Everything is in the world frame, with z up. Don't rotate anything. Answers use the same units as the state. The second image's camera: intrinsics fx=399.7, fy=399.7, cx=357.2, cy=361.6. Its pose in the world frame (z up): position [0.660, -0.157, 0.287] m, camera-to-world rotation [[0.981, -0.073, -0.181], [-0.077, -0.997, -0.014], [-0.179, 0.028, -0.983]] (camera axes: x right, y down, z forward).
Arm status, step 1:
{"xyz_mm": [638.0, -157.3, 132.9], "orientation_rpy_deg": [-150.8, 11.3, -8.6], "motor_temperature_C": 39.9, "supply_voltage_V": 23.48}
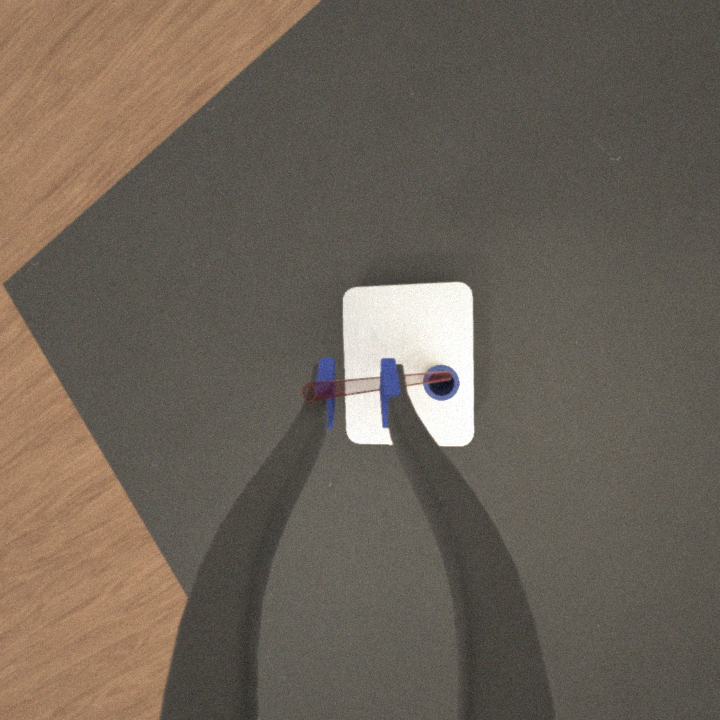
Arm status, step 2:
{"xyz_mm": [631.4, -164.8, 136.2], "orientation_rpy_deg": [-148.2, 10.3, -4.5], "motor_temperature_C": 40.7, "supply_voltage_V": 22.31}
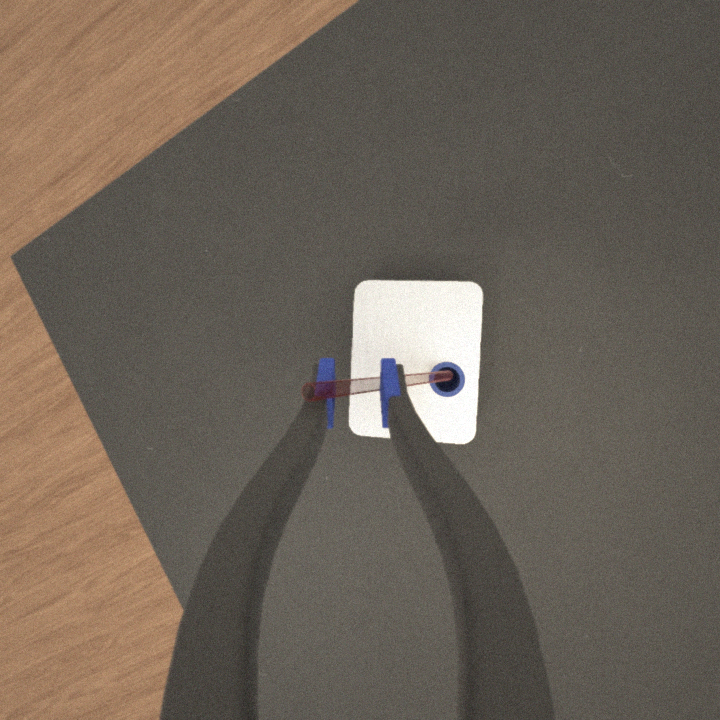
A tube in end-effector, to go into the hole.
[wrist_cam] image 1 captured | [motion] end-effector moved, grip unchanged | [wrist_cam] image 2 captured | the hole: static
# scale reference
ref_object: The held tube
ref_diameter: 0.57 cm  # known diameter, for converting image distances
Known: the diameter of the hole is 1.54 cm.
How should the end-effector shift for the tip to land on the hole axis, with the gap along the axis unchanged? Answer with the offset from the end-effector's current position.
[-0.2, -3.3, 0.0]

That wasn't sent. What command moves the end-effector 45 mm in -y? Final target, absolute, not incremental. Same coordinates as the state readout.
[631.4, -209.8, 136.2]

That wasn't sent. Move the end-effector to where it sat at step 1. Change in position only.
[6.6, 7.5, -3.3]
